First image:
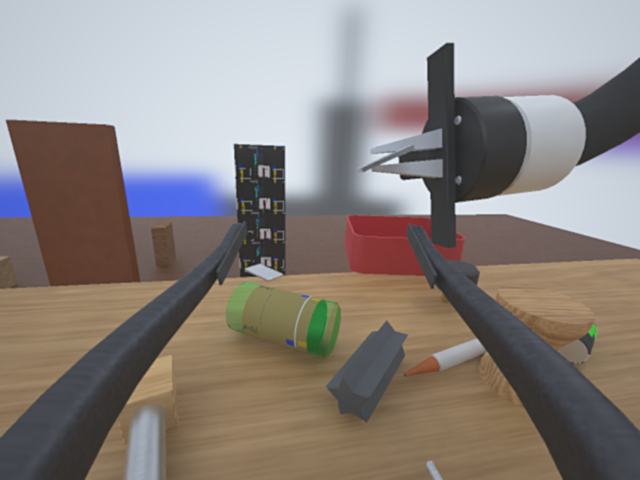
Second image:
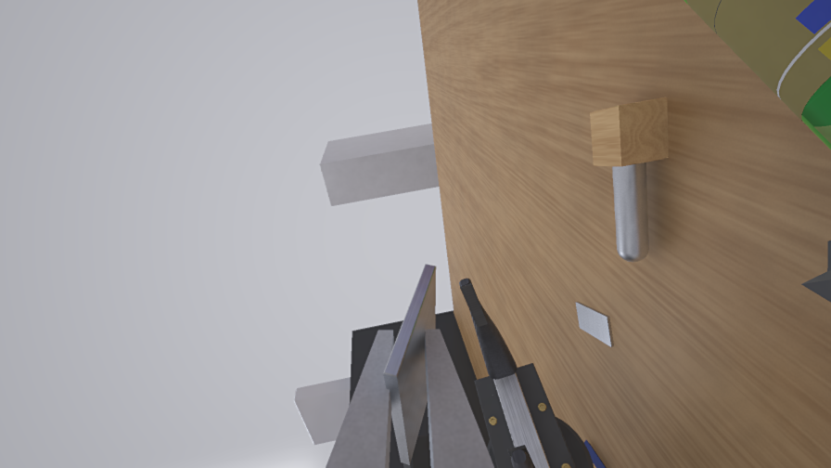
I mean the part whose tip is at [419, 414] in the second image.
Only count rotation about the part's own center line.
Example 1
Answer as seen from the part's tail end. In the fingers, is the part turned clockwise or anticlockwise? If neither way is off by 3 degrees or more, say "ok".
Clockwise
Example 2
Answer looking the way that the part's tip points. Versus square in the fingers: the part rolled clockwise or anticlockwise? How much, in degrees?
Clockwise, 18 degrees
